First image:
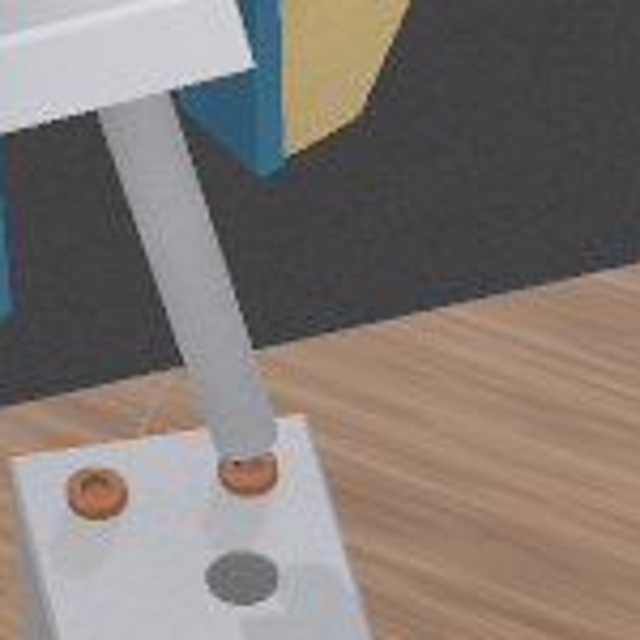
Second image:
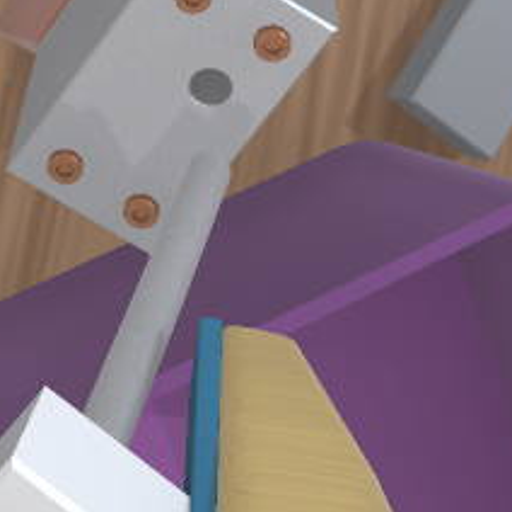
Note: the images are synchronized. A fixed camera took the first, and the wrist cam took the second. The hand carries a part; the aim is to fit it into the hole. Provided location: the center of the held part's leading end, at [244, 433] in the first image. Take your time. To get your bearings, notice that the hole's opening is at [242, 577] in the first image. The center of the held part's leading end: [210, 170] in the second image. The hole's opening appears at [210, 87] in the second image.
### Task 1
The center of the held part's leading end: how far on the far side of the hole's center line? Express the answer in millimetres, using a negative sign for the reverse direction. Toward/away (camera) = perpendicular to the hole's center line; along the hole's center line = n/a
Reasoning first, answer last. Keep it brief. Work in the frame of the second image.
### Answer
The second image: tip at [210, 170], hole at [210, 87]
The first image: tip at [244, 433], hole at [242, 577]
Let g be the gap along the axis, d the offset away from the second image's camera, and s the offset to the right in the second image
s ≈ 0.5 mm
In the second image it looks 8.7 mm out along the axis: 0.55 g + 0.84 d = 8.7
In the first image it looks 10.0 mm out along the axis: 0.65 g - 0.58 d + 0.5 s = 10.0
Solving: g = 15.3 mm, d = 0.3 mm
So: 0.3

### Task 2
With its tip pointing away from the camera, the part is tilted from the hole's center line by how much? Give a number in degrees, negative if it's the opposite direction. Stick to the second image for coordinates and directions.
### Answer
1

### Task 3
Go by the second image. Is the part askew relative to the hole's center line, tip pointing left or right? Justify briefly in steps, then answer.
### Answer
Tip at [210, 170]
30 mm back along its center line: [133, 361]
If it were straight, that would be at [200, 377]
The difference has a component of 67.9 px left
At about 11.06 px/mm, that's 67.9 / 11.06 = 6.1 mm
Its tail end leans asin(6.1 / 30) = 12° that way, so its tip points right
So: right

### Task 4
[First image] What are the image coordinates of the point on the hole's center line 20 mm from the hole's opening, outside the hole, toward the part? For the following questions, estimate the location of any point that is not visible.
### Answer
[234, 389]

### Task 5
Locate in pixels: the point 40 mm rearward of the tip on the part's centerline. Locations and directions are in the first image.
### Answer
[122, 68]

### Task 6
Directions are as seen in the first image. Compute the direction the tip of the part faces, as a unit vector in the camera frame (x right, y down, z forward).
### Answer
[0.01, 0.45, 0.89]

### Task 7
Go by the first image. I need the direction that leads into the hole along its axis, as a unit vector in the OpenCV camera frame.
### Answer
[-0.14, 0.57, 0.81]

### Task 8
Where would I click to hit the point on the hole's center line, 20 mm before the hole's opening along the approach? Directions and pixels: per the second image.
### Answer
[204, 194]

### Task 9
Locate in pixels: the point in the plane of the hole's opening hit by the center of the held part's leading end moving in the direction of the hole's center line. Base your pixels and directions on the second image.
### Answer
[214, 90]

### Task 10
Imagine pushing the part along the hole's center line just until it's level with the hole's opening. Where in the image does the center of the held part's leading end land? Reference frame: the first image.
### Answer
[250, 575]

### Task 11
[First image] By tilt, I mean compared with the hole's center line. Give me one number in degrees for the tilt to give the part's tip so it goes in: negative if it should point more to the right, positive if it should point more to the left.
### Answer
+9°

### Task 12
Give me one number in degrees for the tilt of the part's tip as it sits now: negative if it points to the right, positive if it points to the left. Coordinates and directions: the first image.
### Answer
-9°
